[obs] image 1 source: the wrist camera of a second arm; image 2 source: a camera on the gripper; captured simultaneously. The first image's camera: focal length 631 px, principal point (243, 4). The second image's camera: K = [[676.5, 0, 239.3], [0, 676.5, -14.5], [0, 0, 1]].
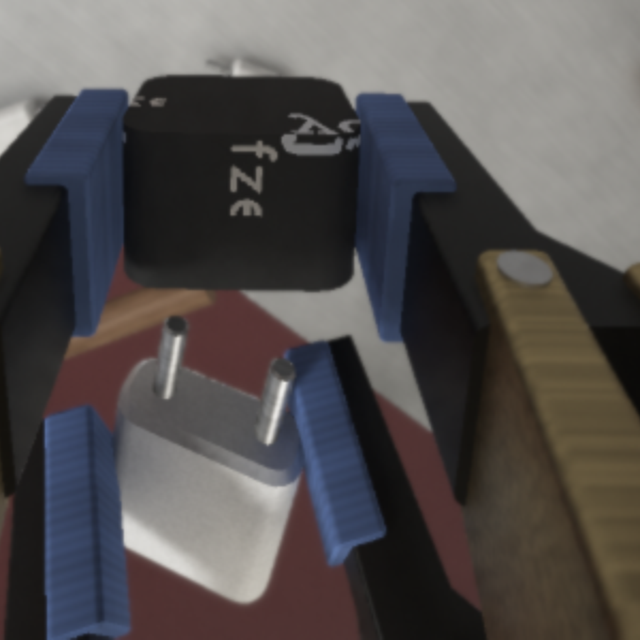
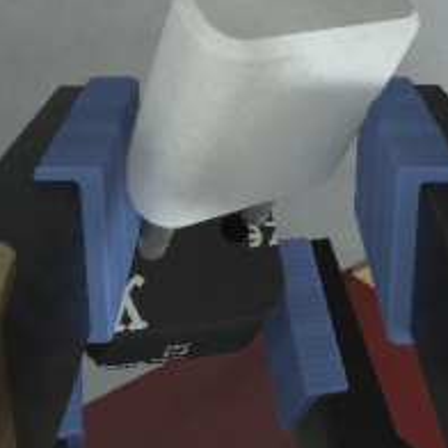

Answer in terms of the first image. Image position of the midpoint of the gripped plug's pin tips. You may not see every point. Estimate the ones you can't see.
(228, 344)
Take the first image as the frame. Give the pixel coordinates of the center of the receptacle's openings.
(235, 236)
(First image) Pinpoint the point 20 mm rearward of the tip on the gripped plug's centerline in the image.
(209, 429)
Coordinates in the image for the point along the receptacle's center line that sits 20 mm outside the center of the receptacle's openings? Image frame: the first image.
(233, 342)
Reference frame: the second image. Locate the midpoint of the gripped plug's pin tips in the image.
(204, 232)
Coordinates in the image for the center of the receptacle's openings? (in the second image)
(184, 233)
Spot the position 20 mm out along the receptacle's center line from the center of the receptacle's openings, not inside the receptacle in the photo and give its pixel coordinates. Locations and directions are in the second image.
(198, 186)
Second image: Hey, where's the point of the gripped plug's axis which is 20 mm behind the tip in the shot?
(240, 152)
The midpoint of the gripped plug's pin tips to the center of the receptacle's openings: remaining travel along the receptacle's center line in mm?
16.1 mm
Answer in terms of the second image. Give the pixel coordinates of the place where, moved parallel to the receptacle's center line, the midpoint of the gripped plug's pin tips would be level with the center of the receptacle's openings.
(192, 266)
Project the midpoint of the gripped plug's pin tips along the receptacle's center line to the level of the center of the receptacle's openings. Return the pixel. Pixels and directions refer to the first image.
(230, 255)
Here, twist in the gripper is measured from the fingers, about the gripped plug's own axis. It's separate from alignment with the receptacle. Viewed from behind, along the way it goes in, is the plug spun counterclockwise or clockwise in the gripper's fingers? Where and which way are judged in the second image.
counterclockwise
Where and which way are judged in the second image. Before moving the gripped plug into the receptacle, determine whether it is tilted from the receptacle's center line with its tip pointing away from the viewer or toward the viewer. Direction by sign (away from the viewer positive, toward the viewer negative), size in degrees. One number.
-13.9
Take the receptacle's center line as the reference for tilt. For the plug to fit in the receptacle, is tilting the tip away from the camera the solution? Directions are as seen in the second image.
Yes
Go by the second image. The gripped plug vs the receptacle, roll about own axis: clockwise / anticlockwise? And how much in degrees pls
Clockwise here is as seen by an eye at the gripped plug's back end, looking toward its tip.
16.2 degrees anticlockwise
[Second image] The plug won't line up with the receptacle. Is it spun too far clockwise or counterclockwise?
It's spun 16.2° too far counterclockwise.
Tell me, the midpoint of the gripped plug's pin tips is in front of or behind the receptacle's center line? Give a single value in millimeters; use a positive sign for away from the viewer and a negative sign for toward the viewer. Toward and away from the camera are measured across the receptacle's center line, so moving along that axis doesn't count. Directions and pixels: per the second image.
-5.2
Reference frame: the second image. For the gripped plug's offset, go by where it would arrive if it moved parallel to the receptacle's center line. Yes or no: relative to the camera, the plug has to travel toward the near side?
No
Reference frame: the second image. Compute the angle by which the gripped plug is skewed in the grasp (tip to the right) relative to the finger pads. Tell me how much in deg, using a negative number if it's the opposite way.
-17.4
